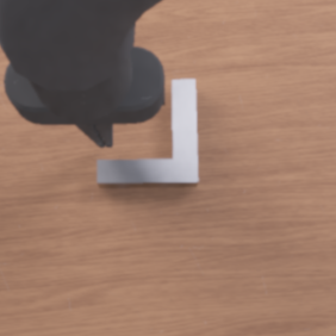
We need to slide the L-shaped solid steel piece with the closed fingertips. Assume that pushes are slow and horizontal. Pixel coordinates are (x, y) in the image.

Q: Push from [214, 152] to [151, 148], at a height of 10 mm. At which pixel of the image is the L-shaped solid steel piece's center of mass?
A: [164, 149]

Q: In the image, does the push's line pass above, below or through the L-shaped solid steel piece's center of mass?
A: Through it

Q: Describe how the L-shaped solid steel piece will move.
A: It slides along with almost no turn.
